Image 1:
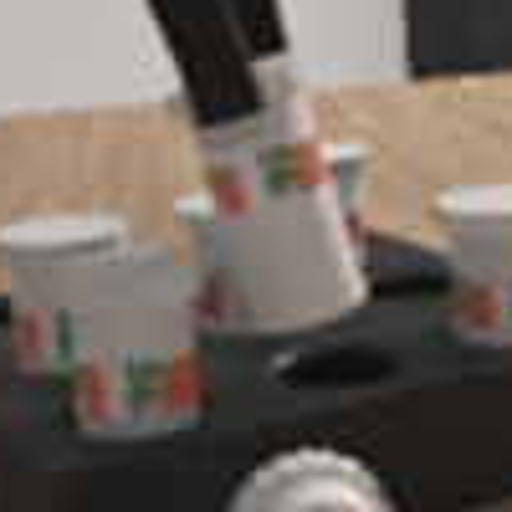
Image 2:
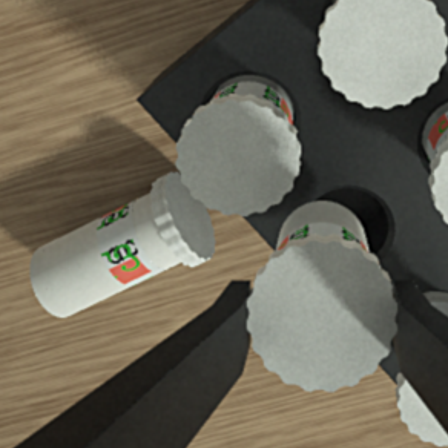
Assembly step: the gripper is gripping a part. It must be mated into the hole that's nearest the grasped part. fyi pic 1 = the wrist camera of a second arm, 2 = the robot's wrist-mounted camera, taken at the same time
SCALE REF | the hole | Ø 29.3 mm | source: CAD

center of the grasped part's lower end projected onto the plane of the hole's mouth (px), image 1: (315, 376)
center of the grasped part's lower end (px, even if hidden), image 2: (322, 243)
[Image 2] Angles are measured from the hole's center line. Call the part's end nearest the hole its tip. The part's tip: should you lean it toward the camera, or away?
toward
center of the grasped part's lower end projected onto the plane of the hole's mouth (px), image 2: (321, 221)
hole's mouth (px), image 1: (335, 364)
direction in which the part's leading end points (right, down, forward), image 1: [0.31, 0.95, 0.07]
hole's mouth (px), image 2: (346, 230)
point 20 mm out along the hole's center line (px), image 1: (330, 284)
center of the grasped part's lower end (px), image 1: (310, 314)
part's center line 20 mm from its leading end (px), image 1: (284, 233)
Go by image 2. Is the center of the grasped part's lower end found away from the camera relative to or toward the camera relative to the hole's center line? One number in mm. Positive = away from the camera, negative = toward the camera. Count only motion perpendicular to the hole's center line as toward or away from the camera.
-3.9
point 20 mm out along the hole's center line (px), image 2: (349, 261)
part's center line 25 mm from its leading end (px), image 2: (322, 268)
